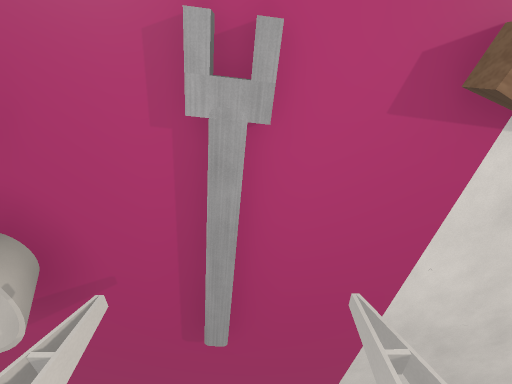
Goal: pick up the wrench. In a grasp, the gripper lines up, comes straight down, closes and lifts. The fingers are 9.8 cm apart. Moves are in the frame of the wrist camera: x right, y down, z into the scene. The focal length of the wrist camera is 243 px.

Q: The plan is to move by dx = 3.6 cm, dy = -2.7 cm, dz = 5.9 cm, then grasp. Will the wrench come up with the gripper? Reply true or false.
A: false
